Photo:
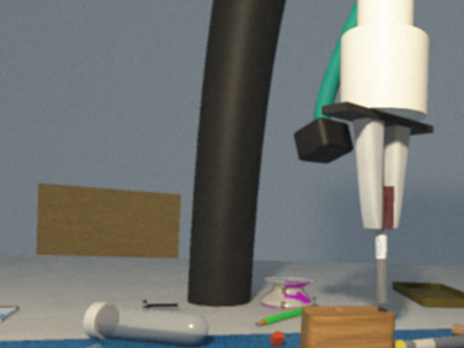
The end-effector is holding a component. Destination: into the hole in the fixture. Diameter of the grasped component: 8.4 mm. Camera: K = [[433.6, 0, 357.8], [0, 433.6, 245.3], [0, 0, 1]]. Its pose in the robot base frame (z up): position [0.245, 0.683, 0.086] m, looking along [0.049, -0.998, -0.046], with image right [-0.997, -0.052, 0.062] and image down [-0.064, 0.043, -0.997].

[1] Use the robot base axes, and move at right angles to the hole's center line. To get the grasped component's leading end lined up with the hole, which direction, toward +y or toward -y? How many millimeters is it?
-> Hard to tell from this view: probably between 17.0 mm -y and 1.0 mm +y. I'd look again from closer, or from another side.
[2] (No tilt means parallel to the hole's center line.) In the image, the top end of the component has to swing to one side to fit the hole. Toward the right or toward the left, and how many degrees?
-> Toward the right, 4.5°
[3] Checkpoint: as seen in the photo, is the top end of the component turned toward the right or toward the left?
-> left
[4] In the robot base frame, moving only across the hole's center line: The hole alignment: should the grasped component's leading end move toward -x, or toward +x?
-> +x
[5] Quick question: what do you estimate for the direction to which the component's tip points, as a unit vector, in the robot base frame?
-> [-0.08, 0.10, -0.99]
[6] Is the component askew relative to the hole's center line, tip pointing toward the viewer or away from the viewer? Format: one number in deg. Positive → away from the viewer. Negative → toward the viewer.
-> -5.8
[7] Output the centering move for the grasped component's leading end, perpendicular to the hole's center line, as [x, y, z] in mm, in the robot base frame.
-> [32.7, -4.6, 0.0]
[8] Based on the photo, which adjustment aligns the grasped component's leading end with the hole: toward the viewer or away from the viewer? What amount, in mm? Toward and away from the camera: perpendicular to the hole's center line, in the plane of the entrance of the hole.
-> Can't tell exactly from this view: probably between 1.0 mm away and 19.0 mm away. I'd look again from closer, or from another side.
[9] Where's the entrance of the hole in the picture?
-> [338, 309]
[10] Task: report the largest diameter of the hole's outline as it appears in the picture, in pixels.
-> 12 px
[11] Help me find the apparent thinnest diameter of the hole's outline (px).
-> 2 px
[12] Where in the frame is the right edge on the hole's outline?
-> [344, 310]
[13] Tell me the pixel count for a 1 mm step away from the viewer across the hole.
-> 0.3
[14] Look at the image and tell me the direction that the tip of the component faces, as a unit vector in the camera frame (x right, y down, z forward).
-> [0.02, 1.00, -0.06]
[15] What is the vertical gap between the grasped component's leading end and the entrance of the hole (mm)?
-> 7.8 mm
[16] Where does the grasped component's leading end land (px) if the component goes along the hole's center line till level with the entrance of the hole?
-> [381, 314]
